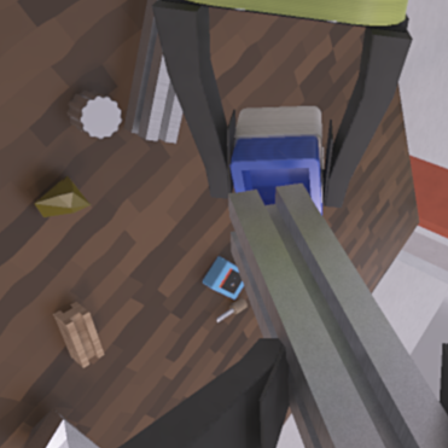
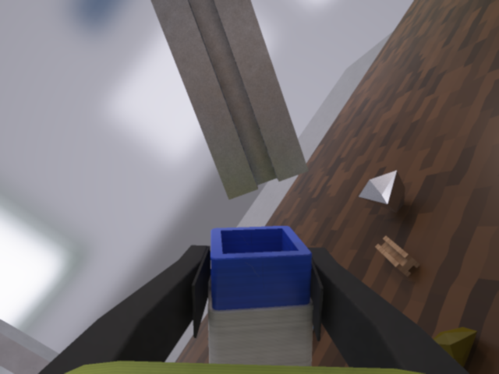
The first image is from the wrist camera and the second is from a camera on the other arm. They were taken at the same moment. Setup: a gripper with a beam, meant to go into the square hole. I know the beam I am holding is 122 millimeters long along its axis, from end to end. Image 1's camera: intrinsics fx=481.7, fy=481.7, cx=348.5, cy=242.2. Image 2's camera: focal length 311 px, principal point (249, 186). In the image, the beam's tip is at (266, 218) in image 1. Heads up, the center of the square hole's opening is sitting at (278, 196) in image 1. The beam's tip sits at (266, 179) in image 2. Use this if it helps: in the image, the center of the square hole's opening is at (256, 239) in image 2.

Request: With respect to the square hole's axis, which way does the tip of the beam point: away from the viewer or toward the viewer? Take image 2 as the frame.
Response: away
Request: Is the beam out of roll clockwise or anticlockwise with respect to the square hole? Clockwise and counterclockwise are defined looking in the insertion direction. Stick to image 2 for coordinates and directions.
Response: clockwise
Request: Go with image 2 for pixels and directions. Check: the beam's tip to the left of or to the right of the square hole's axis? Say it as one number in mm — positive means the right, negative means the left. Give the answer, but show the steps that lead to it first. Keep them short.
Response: Tip at (266, 179), square hole at (256, 239)
Gap along the axis ≈ 28.4 mm
Pushed straight in, it lands at (265, 246)
Its miss has a component of 9.8 px to the right
Scale that way ≈ 2.33 px/mm
Offset = 9.8 / 2.33 = 4.2 mm
Answer: 4.2
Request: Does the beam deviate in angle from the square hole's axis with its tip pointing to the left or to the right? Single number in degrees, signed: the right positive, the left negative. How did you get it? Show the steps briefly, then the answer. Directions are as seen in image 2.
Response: Tip at (266, 179)
50 mm back along its center line: (221, 55)
If it were straight, that would be at (267, 47)
The difference has a component of 46.4 px to the left
At about 2.67 px/mm, that's 46.4 / 2.67 = 17.4 mm
Its back end leans asin(17.4 / 50) = 20° that way, so its tip points to the right
Answer: 20
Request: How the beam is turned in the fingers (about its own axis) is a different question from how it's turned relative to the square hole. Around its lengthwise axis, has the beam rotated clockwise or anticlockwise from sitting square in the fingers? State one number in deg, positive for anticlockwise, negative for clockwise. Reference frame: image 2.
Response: -8
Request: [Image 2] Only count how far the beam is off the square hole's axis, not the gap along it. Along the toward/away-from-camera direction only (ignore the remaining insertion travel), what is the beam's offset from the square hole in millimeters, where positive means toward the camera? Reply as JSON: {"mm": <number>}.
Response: {"mm": 8.7}
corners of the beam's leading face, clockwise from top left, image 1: (228, 193), (302, 183), (298, 239), (231, 252)
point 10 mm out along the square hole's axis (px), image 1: (277, 209)
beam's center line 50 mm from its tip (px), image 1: (307, 303)
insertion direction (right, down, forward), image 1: [-0.06, -0.65, 0.75]
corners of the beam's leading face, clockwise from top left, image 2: (233, 185), (296, 162), (308, 170), (228, 199)
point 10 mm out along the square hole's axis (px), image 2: (256, 217)
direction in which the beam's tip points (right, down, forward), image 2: [0.35, 0.92, 0.17]
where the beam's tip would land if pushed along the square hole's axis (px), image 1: (270, 180)
